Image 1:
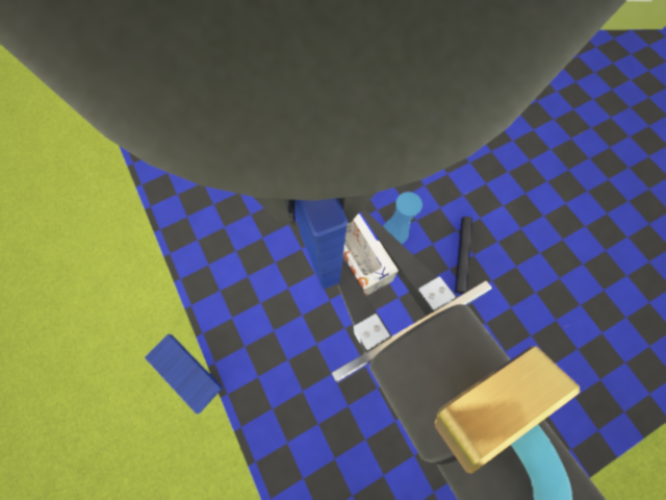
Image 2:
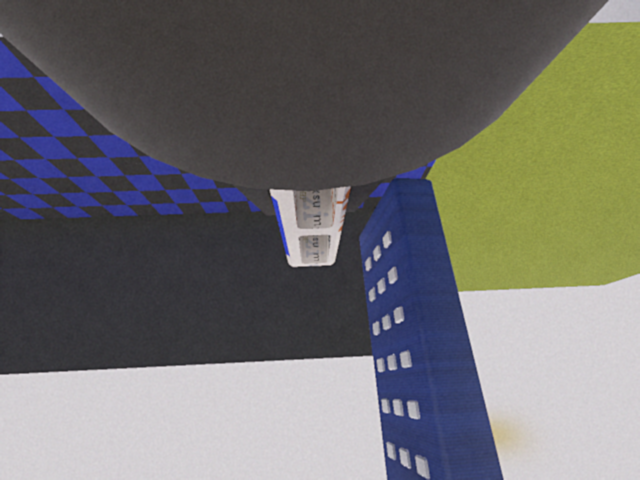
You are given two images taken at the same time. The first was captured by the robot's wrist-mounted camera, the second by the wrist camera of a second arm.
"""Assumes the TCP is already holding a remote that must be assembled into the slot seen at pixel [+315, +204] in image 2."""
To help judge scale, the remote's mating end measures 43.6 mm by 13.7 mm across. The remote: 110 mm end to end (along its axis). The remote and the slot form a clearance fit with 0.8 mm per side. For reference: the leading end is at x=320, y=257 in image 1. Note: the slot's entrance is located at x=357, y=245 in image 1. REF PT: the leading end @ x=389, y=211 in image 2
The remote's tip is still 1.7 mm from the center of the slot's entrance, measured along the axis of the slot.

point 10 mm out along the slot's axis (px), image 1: x=358, y=240
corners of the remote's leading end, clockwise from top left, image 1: x=302, y=234, x=317, y=229, x=338, y=281, x=323, y=287
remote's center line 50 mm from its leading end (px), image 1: x=317, y=233
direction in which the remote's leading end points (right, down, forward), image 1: [-0.01, 0.29, 0.96]
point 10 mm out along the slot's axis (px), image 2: x=316, y=229
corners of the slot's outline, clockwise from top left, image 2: x=290, y=169, x=341, y=168, x=332, y=228, x=297, y=229
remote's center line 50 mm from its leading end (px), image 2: x=412, y=351
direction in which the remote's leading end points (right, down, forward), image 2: [-0.05, -0.90, 0.43]
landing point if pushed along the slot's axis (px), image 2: x=389, y=207
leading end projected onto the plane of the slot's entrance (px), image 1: x=320, y=258
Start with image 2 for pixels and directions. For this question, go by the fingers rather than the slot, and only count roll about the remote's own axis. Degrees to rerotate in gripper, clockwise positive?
+18.7°
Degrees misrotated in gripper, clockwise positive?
-18.7°
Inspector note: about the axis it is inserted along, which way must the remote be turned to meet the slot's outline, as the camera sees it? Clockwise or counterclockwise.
counterclockwise
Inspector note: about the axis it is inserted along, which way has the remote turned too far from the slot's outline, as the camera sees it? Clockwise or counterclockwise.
clockwise
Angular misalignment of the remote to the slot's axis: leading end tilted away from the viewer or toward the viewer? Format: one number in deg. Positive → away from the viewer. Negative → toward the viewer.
+4.4
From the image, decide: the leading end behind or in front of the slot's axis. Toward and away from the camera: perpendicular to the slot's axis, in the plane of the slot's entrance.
behind
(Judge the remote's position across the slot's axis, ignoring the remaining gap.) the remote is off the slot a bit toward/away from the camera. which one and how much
away, 9.0 mm
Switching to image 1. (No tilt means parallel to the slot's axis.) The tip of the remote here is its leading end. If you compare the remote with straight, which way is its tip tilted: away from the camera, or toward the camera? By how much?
Away from the camera, 3.9 degrees
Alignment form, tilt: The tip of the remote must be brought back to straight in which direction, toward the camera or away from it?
The tip must be brought back 3.9° toward the camera.
